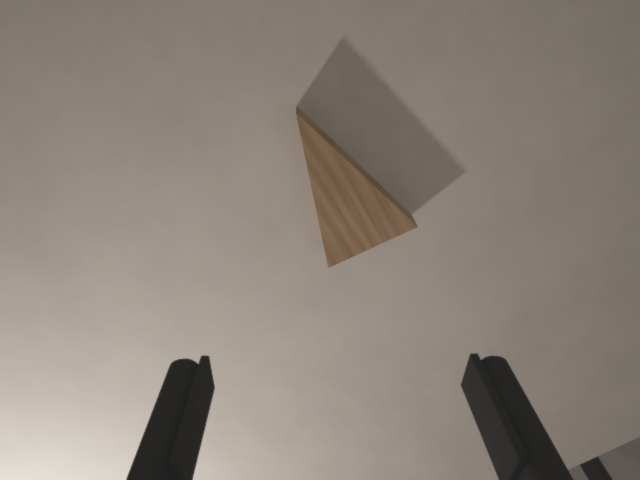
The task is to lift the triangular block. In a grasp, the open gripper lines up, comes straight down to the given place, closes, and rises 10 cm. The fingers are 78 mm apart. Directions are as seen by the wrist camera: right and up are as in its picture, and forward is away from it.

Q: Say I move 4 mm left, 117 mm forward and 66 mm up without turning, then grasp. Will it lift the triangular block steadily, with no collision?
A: No

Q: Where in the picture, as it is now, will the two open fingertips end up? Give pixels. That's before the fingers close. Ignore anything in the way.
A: (259, 197) and (387, 197)
